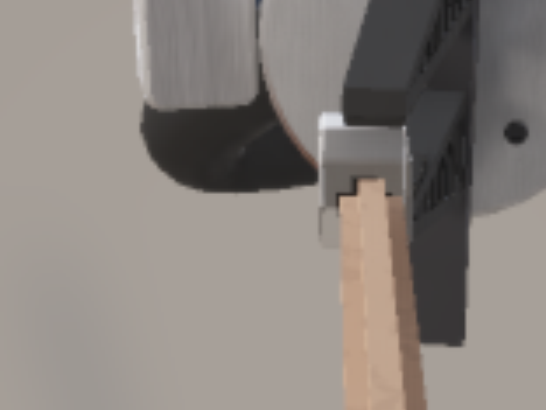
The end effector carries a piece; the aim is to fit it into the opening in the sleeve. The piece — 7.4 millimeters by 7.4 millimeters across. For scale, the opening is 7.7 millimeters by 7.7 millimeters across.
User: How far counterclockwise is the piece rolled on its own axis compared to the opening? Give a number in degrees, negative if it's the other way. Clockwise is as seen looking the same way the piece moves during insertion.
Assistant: 0.0
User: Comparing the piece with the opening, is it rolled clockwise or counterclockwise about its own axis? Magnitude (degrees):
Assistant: 0.0 deg
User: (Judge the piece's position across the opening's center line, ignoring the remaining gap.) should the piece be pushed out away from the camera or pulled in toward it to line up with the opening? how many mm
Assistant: pushed out away from the camera, 4.2 mm
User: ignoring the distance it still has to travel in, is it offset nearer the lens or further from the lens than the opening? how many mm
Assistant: nearer the lens, 4.2 mm
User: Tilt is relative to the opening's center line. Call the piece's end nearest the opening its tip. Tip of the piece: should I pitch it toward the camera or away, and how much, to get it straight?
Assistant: Away, 7.5°
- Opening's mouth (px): [364, 205]
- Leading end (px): [371, 208]
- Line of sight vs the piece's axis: 26.2 deg
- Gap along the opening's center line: 13.7 mm
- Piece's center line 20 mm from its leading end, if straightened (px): [375, 269]
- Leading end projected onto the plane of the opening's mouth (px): [368, 173]
